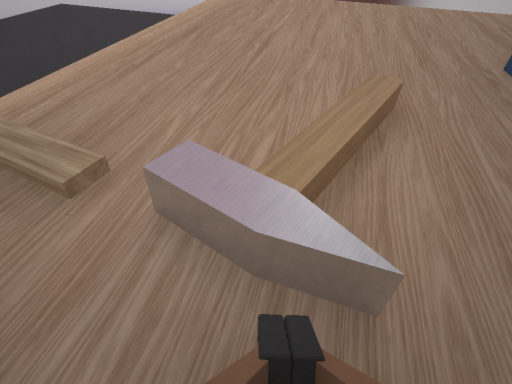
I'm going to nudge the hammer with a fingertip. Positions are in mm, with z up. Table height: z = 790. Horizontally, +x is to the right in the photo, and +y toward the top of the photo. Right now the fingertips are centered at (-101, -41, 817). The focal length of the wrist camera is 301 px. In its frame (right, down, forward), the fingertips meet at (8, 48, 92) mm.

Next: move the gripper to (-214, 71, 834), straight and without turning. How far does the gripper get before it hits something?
All the way
